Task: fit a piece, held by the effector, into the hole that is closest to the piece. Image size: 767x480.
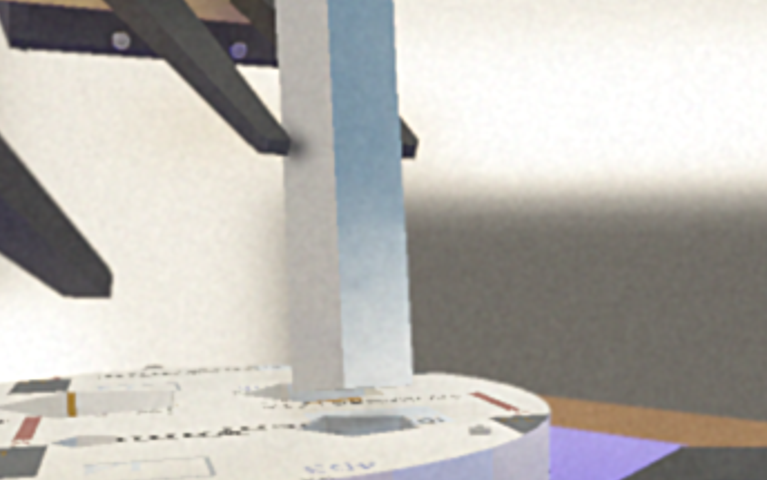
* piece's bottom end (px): [355, 388]
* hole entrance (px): [358, 424]
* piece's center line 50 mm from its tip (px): [343, 129]
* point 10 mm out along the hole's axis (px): [357, 371]
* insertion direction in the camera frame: [0.01, 1.00, 0.10]
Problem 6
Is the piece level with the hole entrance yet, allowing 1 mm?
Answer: no
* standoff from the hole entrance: 6.5 mm
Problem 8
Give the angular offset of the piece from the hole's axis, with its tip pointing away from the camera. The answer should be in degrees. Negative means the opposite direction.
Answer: -9
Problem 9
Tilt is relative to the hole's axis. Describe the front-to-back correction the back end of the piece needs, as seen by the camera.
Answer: Leaning toward the camera
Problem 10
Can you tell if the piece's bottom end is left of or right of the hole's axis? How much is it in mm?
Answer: left, 0.5 mm
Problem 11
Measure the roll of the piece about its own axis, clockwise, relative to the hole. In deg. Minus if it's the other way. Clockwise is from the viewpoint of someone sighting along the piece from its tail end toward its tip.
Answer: 4
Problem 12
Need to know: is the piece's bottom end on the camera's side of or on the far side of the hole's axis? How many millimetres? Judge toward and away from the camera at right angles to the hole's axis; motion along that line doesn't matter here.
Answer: Hard to tell from this view: somewhere between 4.0 mm to the camera's side and 7.0 mm to the far side. I'd look again from closer, or from another side.
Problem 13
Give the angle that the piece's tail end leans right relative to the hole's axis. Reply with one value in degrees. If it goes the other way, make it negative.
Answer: -2
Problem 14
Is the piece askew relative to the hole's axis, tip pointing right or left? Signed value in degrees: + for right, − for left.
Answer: 2
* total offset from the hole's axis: 2.4 mm
